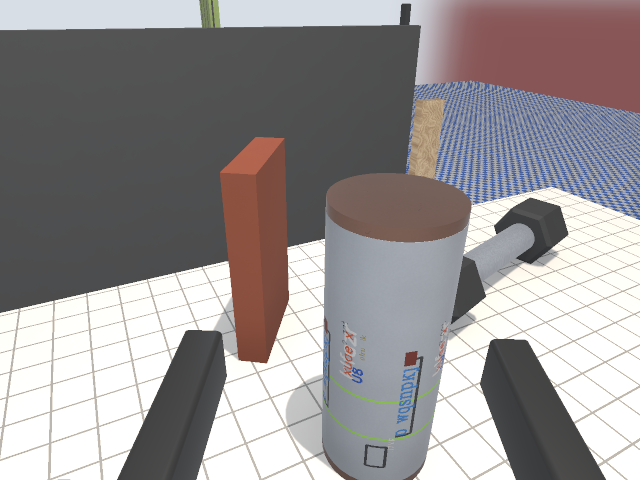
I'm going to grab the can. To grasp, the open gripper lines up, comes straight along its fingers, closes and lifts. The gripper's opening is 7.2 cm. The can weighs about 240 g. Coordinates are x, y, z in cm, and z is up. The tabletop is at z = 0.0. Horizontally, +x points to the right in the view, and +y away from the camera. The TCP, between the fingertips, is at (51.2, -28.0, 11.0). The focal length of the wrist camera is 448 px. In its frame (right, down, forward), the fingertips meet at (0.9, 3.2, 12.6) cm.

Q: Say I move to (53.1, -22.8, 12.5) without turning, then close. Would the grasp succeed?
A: Yes

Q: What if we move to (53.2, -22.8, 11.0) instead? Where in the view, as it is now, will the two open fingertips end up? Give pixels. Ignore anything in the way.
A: (302, 259) and (491, 264)

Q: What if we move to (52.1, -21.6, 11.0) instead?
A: (275, 245) and (453, 249)

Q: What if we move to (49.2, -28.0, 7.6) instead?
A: (170, 433) and (398, 441)

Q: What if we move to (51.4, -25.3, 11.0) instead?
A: (247, 297) and (463, 303)
